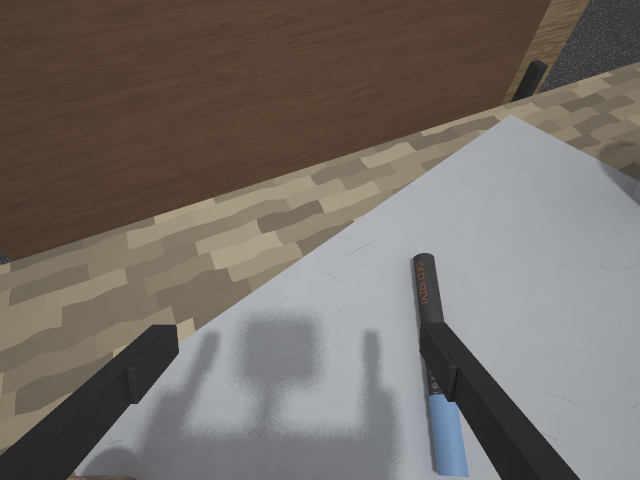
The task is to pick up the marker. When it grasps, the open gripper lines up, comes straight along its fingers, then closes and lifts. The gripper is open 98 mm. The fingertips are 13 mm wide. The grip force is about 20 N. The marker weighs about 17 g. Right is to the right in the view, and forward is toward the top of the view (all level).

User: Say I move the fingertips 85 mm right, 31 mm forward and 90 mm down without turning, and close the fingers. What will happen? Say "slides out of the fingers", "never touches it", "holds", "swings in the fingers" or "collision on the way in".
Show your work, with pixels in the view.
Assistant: Open fingertips: [361, 335] and [506, 334]
Their height above the table: 10 mm
Way in: clear.
The fingers overlap it by 15 mm from their tips.
Width at the pads: 15 mm
Once gripped, the pads press on it about 5° from head-on.
Weight: about 17 g
Center of mass: [435, 348]
The pads can hold that.
Answer: holds
